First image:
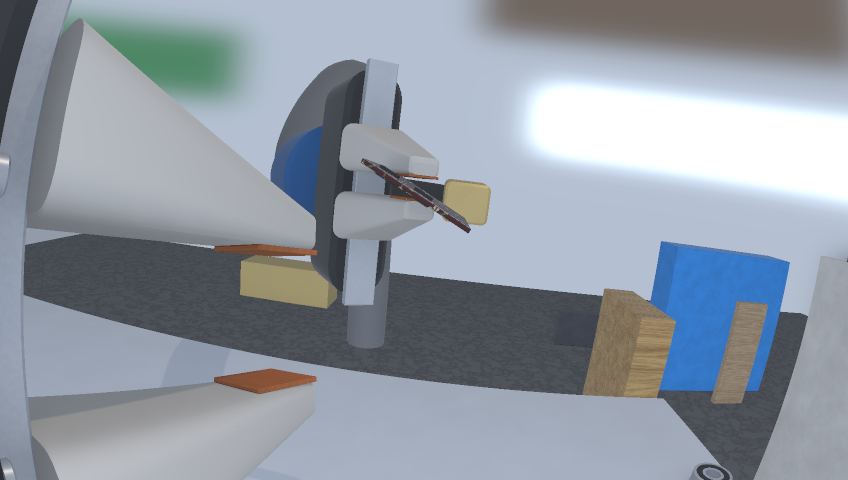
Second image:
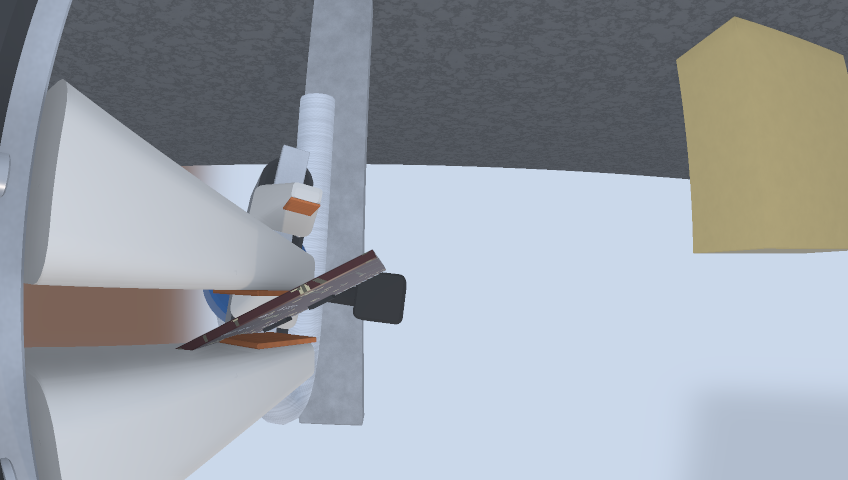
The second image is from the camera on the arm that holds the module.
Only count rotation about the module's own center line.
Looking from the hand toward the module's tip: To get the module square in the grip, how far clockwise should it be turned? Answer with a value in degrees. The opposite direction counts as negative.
27
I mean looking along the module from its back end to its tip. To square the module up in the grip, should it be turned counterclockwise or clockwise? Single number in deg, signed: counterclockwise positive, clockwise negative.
-27
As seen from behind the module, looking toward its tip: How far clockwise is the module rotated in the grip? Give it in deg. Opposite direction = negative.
-27
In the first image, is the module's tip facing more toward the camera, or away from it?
Toward
